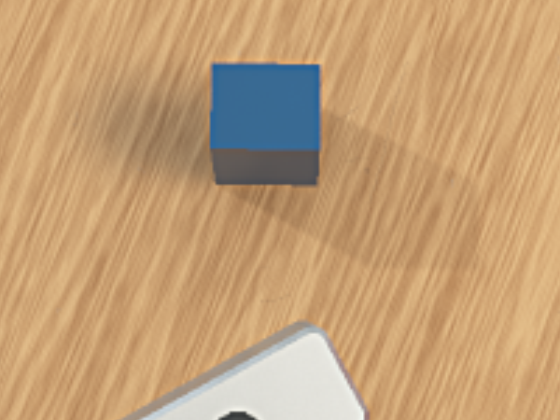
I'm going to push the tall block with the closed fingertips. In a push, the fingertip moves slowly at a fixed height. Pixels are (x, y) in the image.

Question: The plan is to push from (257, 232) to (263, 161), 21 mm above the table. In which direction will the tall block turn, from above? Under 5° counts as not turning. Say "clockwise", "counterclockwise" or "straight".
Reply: straight
